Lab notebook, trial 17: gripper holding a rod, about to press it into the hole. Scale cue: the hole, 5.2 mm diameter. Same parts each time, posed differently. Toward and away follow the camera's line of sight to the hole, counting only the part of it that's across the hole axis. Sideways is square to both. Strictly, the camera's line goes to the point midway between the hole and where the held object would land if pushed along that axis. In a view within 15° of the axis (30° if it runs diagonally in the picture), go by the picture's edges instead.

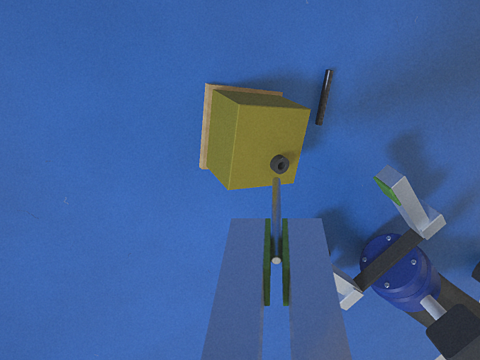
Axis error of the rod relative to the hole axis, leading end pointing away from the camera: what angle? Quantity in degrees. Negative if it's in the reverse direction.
24.5
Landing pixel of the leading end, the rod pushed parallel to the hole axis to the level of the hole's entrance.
(265, 171)
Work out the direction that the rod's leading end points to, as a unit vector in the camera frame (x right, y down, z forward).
[0.00, -0.52, 0.85]
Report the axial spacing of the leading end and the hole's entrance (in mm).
12.1 mm

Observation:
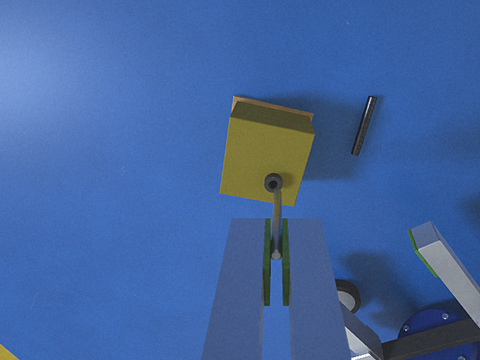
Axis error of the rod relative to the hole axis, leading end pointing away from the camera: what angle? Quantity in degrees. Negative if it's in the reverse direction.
8.3
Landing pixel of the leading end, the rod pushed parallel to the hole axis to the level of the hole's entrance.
(277, 185)
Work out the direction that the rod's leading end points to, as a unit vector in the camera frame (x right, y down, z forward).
[0.01, -0.38, 0.93]
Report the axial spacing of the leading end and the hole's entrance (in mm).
8.7 mm

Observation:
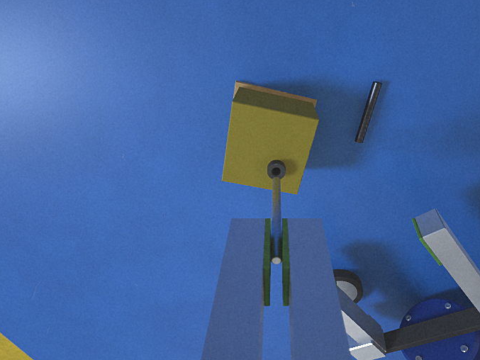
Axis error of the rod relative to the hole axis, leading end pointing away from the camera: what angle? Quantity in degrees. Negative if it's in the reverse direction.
0.0
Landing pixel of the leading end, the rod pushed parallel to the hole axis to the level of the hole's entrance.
(276, 171)
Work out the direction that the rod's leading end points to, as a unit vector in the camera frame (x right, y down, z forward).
[0.00, -0.52, 0.85]
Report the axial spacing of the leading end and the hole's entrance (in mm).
9.7 mm

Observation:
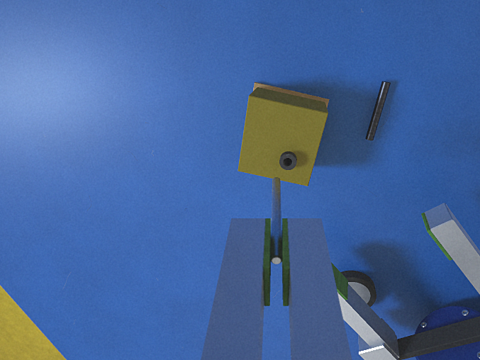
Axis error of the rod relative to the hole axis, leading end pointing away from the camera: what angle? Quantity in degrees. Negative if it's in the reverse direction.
-3.6
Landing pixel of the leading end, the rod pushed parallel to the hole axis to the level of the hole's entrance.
(279, 163)
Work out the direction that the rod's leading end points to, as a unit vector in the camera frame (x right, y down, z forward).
[0.00, -0.52, 0.85]
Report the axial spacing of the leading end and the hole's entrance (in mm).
24.3 mm

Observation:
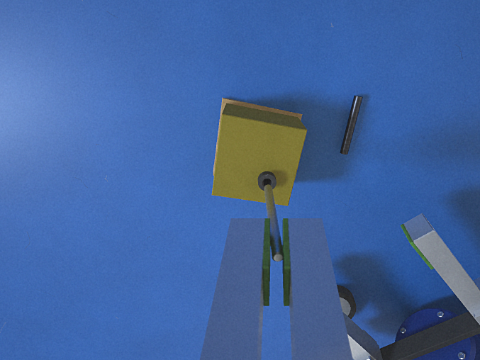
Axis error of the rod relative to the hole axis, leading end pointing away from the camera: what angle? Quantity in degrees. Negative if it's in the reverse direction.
0.1
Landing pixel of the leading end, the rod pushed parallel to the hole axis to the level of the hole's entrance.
(267, 182)
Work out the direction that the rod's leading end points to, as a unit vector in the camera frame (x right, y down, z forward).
[-0.09, -0.44, 0.90]
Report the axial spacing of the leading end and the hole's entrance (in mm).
7.5 mm

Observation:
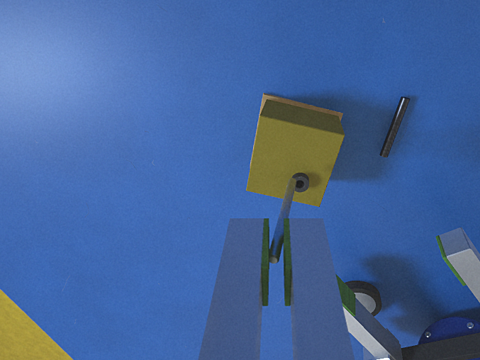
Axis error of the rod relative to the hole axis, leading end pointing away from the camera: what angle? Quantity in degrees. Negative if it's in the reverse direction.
0.2
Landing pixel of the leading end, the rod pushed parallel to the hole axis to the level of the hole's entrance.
(292, 173)
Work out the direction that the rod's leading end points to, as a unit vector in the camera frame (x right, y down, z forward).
[0.16, -0.51, 0.84]
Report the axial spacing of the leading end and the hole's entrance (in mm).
9.1 mm

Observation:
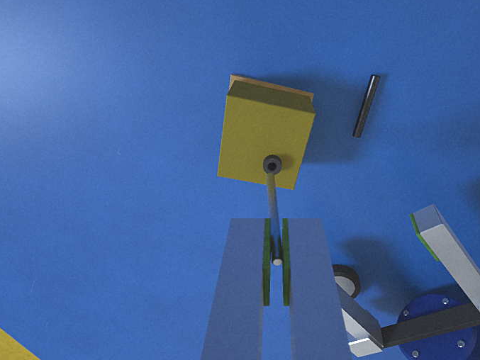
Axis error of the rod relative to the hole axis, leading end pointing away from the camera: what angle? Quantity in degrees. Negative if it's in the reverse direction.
-2.0
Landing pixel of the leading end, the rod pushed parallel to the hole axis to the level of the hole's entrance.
(270, 167)
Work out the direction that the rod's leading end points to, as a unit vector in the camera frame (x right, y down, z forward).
[-0.06, -0.57, 0.82]
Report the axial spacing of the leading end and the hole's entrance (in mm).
9.3 mm

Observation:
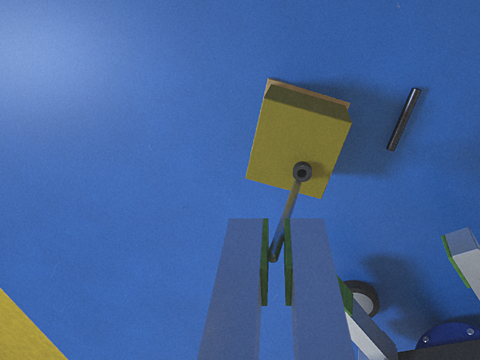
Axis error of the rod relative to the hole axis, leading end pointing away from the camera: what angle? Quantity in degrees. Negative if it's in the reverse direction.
0.7
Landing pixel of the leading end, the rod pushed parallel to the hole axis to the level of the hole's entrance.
(297, 178)
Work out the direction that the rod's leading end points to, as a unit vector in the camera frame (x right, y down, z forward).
[0.22, -0.49, 0.84]
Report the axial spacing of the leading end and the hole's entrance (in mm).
5.3 mm
